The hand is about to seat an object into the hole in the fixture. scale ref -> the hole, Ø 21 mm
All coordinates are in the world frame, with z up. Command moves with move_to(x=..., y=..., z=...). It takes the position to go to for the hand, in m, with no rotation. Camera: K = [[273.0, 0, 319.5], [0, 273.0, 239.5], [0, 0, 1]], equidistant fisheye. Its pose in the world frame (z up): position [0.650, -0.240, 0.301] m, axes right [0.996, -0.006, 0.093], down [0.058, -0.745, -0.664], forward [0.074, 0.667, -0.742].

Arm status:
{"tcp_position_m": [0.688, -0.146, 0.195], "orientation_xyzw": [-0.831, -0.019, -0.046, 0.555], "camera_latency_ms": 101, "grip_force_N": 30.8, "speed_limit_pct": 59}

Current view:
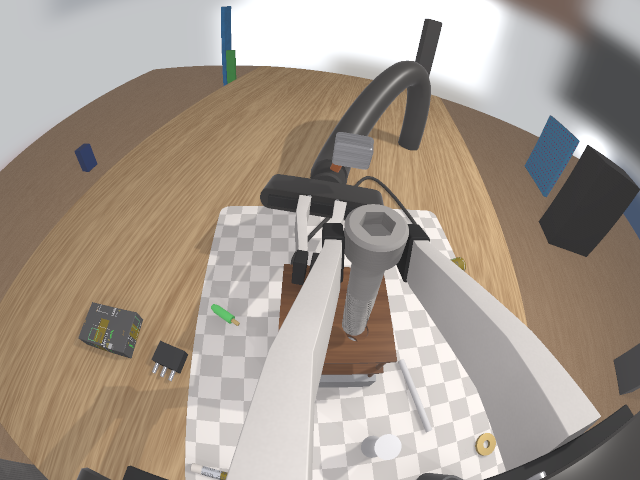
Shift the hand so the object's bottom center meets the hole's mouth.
move_to(x=0.694, y=-0.145, z=0.181)
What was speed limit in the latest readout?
59%
